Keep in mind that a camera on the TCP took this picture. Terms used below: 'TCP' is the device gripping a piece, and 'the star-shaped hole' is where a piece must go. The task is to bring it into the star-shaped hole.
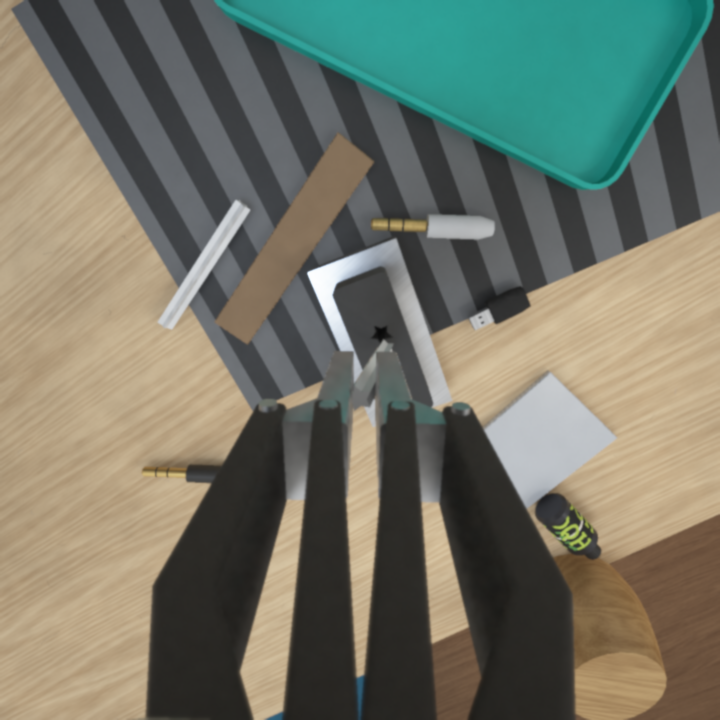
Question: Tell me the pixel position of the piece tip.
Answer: (386, 348)
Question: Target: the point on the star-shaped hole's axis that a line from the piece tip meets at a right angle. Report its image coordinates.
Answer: (381, 338)
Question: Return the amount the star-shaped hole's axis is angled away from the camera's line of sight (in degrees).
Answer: 17.0
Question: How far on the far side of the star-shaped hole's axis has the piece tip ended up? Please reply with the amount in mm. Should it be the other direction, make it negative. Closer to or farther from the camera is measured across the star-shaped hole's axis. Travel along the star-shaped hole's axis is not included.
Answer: 5.5
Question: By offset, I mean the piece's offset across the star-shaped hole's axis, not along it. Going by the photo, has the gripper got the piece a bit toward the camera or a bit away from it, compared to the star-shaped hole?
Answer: A bit away from the camera, 5.5 mm.
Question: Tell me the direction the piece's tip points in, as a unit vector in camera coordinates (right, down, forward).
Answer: [0.16, -0.22, 0.96]
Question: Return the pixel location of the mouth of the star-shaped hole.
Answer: (381, 334)
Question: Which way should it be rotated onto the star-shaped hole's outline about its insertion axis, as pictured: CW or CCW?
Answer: CCW
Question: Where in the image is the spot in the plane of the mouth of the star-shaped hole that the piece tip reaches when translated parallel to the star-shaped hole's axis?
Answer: (385, 344)
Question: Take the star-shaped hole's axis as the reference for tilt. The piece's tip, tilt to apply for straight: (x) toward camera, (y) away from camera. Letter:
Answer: x
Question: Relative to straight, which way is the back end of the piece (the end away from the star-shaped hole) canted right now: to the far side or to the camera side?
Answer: Camera side
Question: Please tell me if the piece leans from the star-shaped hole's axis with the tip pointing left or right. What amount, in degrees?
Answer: 7.4° right
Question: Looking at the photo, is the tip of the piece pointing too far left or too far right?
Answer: It's pointing too far right.
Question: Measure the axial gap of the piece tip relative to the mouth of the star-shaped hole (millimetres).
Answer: 6.6
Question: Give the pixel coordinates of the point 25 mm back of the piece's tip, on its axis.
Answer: (380, 359)
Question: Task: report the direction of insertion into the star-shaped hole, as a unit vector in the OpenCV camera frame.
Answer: [0.02, -0.34, 0.94]
